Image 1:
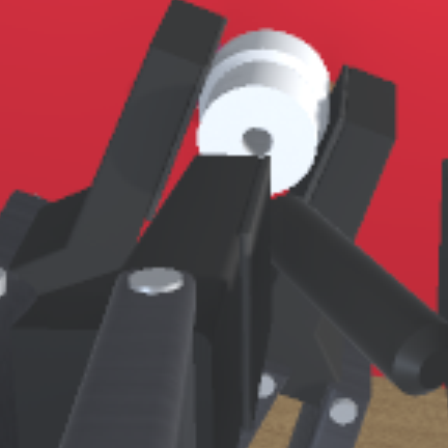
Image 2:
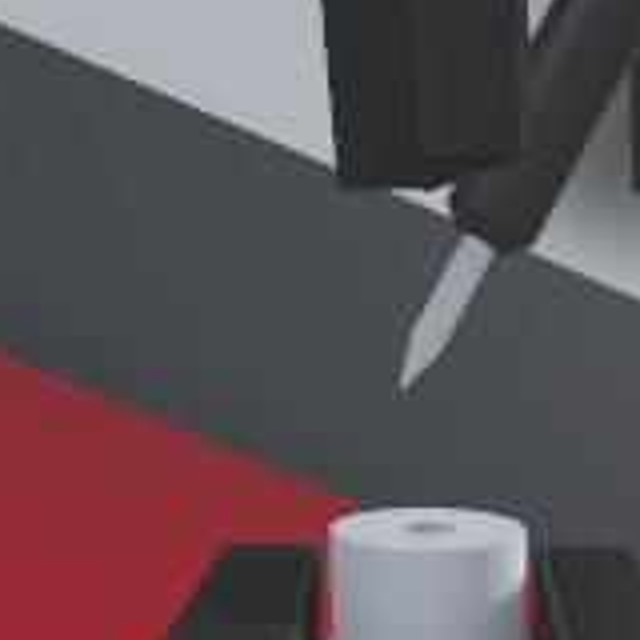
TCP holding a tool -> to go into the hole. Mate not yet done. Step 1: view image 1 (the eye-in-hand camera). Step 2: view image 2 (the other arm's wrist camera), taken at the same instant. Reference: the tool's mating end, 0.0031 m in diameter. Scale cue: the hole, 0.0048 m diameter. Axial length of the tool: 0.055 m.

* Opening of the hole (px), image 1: (257, 141)
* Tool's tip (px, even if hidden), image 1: (230, 177)
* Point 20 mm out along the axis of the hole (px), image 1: (245, 198)
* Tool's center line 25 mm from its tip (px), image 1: (310, 251)
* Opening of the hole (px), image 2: (428, 528)
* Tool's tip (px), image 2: (401, 388)
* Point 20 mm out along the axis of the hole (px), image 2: (430, 311)
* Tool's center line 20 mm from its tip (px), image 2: (506, 192)
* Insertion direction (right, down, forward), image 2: [-0.01, 0.97, 0.24]
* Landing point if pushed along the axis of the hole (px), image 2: (400, 530)
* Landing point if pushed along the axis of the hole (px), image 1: (239, 141)
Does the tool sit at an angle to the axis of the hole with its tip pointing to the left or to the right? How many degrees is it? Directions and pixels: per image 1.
29° left
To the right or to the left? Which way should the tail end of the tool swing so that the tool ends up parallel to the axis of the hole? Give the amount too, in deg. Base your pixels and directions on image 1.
29° left
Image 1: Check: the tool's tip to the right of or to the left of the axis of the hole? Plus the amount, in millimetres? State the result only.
3 mm left
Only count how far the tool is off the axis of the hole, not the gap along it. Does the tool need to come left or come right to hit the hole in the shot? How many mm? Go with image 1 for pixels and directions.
Right, 3 mm
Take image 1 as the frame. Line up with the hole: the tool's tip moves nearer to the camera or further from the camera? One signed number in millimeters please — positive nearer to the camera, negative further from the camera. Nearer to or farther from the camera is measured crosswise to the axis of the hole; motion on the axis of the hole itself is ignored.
1
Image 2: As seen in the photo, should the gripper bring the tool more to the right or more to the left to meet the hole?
It should bring it more to the right.
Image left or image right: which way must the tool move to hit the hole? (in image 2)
Image right
